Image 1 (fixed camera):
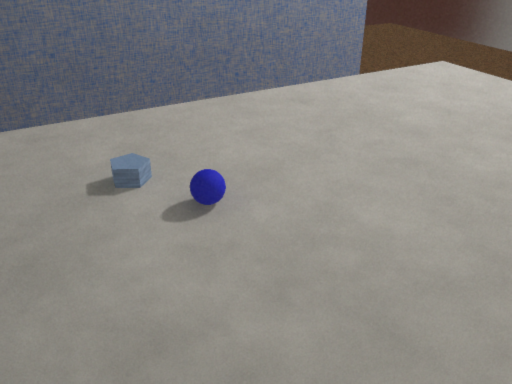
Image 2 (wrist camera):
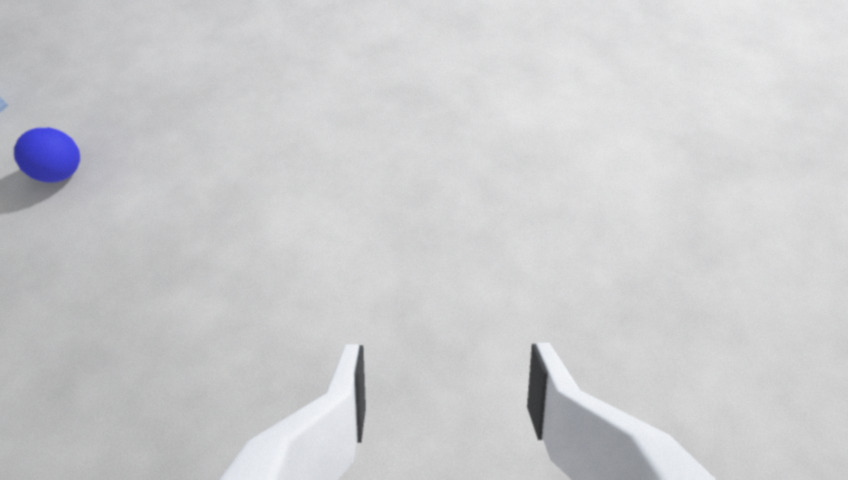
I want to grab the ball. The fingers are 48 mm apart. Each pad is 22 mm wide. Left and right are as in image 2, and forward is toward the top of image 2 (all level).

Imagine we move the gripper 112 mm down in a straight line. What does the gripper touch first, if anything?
The table
